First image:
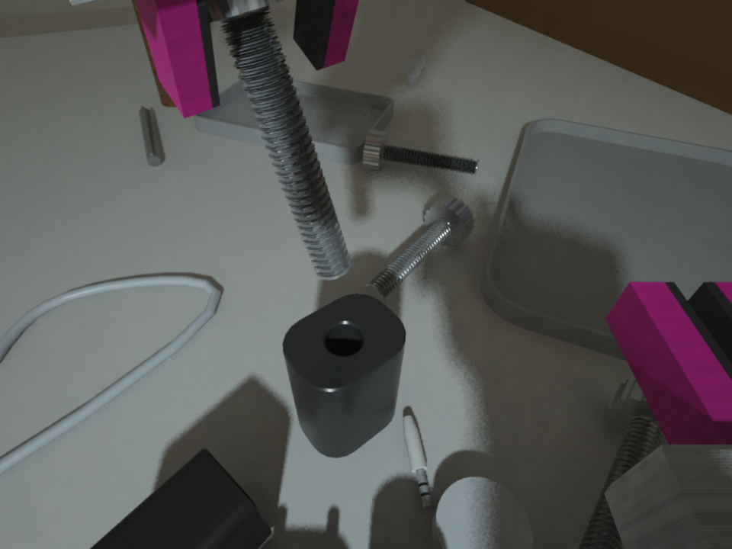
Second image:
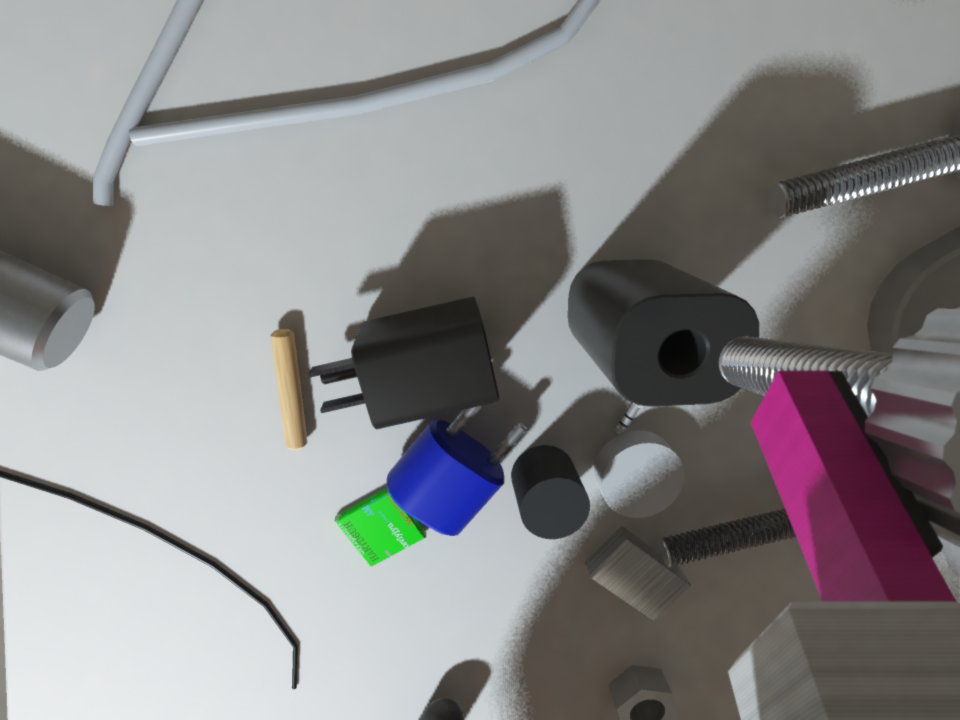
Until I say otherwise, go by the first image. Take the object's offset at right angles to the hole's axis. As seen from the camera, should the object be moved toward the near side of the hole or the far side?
near
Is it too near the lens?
No
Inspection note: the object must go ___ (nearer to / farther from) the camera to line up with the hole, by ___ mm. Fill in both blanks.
Nearer to, 7 mm
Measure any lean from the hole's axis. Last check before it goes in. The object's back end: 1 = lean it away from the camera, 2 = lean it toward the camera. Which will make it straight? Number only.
2
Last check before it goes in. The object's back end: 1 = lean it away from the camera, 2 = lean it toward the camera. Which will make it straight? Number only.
2
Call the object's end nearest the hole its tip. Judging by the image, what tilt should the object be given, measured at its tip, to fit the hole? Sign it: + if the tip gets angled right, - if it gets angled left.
-13°
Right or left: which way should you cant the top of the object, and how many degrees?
Right, 13 degrees
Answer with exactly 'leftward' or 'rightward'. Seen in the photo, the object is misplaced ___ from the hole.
leftward
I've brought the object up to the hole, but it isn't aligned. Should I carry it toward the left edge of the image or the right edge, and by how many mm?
The right edge, 2 mm
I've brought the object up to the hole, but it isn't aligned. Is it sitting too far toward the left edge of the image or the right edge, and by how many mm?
The left edge, 2 mm
